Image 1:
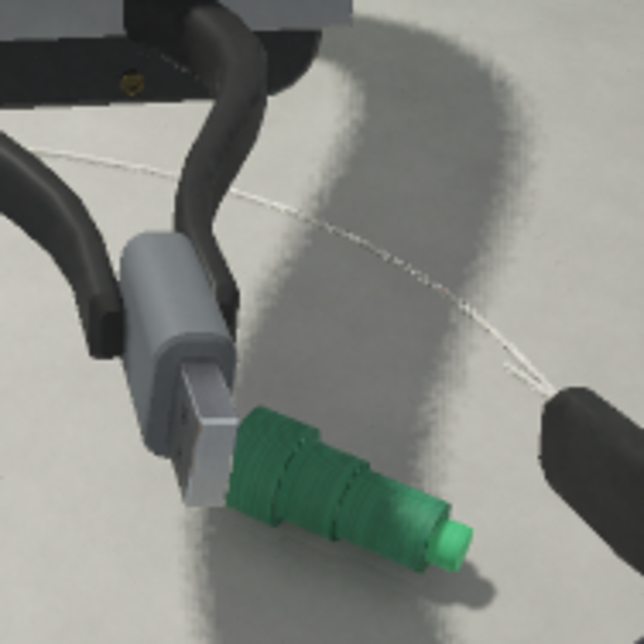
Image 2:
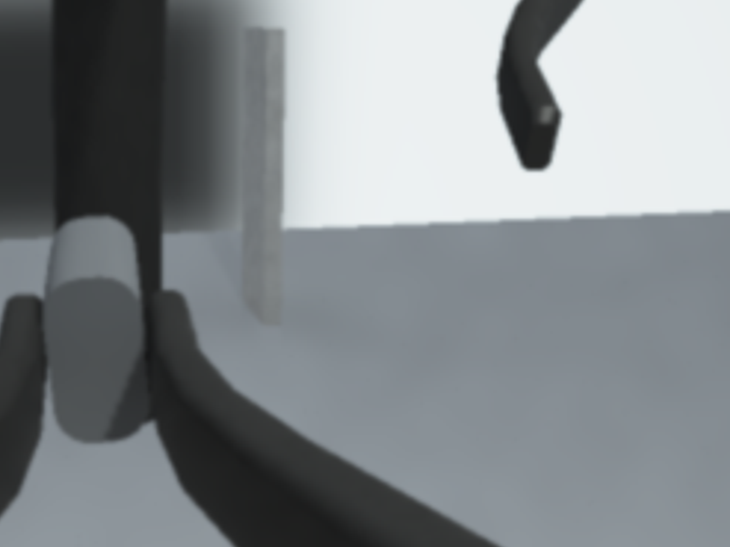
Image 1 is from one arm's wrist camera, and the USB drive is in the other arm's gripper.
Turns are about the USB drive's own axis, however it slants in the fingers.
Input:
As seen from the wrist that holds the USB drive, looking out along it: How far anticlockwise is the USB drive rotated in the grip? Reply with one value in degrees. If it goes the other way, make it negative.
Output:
4
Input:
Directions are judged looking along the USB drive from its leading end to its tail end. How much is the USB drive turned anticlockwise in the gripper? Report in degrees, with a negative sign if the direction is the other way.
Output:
-4
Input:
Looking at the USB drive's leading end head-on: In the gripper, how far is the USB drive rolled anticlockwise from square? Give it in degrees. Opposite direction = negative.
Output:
-4
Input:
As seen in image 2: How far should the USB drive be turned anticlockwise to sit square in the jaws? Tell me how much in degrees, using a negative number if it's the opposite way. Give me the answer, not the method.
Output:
-4
